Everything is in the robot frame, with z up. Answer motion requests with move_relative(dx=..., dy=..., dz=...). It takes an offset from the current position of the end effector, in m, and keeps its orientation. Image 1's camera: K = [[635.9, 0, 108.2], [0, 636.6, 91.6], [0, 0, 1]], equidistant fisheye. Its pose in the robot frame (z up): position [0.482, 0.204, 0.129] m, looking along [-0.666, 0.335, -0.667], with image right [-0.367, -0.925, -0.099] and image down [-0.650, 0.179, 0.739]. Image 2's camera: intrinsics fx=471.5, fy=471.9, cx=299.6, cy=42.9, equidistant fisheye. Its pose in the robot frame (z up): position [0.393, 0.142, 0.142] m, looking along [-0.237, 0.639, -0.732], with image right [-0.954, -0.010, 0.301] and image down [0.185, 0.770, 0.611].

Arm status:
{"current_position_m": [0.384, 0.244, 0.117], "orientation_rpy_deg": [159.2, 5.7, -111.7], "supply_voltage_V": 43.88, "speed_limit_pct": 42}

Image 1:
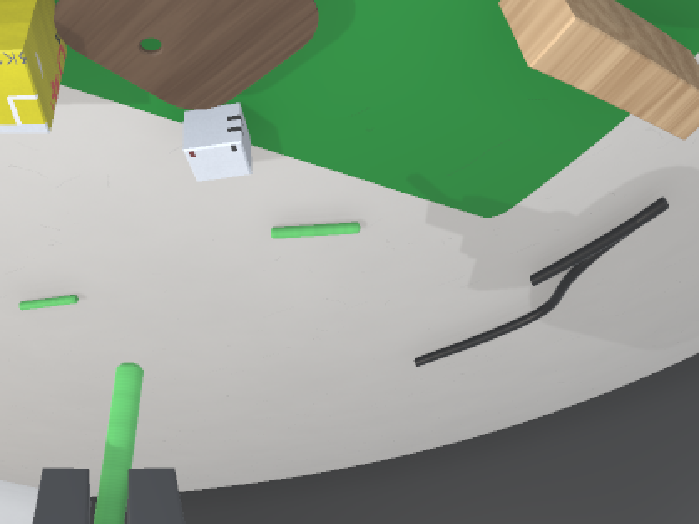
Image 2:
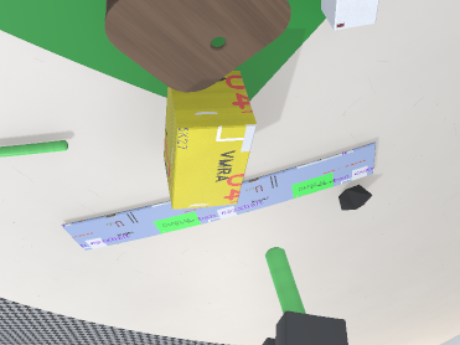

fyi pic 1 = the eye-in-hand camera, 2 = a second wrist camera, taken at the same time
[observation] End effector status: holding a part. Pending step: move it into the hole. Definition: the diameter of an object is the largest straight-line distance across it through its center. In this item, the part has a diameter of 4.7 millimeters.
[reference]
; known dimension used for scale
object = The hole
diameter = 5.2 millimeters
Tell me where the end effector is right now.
[0.384, 0.244, 0.117]
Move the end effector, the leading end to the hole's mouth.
move_relative(dx=-0.002, dy=0.002, dz=-0.079)
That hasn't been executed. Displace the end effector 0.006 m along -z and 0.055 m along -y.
move_relative(dx=0.000, dy=-0.055, dz=-0.006)
